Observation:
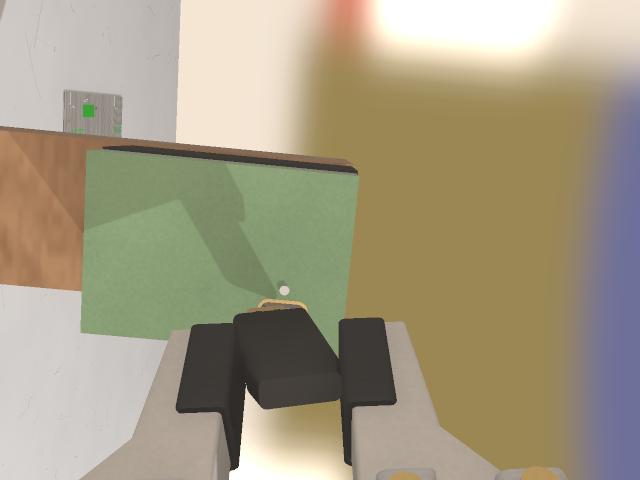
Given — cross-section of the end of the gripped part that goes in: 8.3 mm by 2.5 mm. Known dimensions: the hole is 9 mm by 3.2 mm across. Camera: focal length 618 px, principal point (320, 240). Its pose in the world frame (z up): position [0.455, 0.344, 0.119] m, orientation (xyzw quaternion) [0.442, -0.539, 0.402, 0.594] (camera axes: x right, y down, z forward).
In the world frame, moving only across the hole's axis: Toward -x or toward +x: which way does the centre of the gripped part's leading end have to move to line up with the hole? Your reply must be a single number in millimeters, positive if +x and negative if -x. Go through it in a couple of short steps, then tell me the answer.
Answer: Move to the right ≈ 3.3 mm, along [-0.12, 0.02, 0.99]
Move away from the viewer ≈ -0.5 mm, along [-0.98, 0.12, -0.12]
x: 3.3 × -0.12 + -0.5 × -0.98 = 0.1 mm
Final answer: +0.1
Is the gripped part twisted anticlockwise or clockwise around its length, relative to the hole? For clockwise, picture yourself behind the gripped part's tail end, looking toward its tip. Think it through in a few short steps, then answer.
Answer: Across its tip, its midline runs from (245, 314) to (285, 310)
Matched to the hole, that would run from (245, 311) to (285, 313)
So it's rolled about 8° anticlockwise
Final answer: anticlockwise
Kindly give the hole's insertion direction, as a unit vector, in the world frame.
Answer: [-0.13, -0.99, 0.00]
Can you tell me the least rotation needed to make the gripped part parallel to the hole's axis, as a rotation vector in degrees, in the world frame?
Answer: [-11, 1, 1]
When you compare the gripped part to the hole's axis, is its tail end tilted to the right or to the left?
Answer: right
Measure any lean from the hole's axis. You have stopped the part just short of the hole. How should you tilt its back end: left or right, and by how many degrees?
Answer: Left, 11°
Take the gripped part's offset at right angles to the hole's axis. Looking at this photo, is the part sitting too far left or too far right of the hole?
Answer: It's sitting too far left.
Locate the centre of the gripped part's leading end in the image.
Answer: (265, 312)
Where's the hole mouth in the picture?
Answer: (282, 310)
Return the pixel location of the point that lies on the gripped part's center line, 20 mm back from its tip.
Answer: (280, 345)
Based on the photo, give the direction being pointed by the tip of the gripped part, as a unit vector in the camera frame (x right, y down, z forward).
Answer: [-0.21, -0.17, 0.96]
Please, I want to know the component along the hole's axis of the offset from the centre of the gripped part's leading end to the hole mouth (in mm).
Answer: 1.8 mm
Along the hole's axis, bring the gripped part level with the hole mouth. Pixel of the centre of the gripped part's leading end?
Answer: (266, 309)
